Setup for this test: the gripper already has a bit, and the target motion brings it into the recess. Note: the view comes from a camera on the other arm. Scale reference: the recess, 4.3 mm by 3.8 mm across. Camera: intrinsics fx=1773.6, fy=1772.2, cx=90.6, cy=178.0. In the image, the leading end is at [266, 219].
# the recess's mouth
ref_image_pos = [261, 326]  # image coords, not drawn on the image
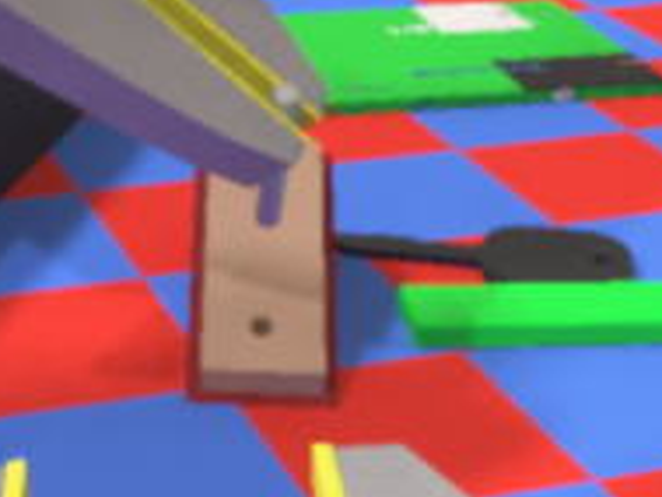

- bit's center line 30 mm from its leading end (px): [286, 94]
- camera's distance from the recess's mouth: 29.7 cm
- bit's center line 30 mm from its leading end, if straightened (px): [274, 83]
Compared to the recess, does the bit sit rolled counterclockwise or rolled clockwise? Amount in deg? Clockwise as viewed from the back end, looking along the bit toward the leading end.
Can't tell exactly from this view: probably between 41 degrees clockwise and 1 degree counterclockwise. A closer look or another angle would help.
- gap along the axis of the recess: 24.1 mm
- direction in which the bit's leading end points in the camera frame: [-0.02, 0.62, 0.78]
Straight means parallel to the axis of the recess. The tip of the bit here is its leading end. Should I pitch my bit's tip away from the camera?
No.
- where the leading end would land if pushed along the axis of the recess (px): [261, 314]
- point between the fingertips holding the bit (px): [294, 142]
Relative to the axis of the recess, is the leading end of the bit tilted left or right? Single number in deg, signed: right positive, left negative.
-3
